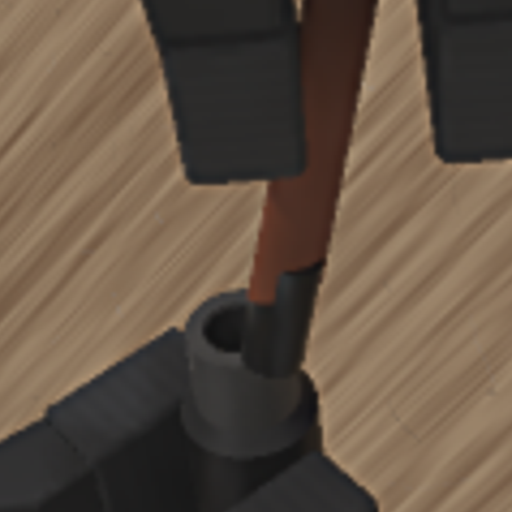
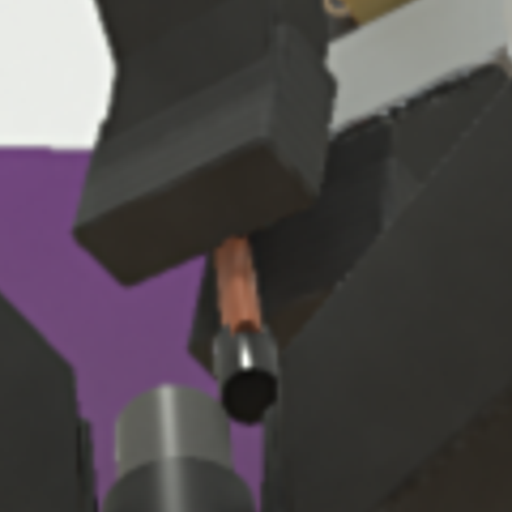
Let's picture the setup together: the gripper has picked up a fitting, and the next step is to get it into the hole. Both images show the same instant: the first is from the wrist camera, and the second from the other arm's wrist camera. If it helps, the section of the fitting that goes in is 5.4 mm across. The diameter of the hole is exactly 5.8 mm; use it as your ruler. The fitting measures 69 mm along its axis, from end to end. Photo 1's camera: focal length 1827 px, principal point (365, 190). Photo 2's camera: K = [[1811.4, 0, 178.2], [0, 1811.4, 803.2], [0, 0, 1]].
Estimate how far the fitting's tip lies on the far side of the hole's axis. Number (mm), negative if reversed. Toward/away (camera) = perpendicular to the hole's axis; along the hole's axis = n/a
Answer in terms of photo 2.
-1.1

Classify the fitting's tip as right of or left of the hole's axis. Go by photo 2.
right

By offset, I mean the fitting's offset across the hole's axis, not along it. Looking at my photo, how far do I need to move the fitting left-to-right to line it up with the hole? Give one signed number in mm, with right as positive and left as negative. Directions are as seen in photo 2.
-6.7 mm

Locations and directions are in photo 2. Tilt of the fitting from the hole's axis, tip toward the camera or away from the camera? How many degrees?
17° toward

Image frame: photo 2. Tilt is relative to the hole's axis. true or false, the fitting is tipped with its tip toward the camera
true

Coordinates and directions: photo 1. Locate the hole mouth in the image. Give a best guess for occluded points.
(239, 327)

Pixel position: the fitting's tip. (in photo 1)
(271, 360)

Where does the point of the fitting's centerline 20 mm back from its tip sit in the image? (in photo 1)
(311, 154)

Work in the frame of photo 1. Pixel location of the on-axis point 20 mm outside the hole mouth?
(214, 149)

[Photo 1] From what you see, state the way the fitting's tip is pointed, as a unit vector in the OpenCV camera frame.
[-0.18, 0.85, 0.50]

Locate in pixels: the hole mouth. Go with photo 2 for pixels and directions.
(172, 430)

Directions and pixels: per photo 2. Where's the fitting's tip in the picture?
(251, 397)

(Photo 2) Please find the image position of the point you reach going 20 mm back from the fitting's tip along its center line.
(239, 305)

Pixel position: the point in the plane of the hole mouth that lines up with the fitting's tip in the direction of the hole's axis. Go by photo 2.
(253, 412)

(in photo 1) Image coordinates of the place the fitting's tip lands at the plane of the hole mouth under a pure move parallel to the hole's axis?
(273, 376)

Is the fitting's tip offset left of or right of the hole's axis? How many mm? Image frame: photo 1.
2.4 mm right

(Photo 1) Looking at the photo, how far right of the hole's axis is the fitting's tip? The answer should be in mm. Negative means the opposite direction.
2.4
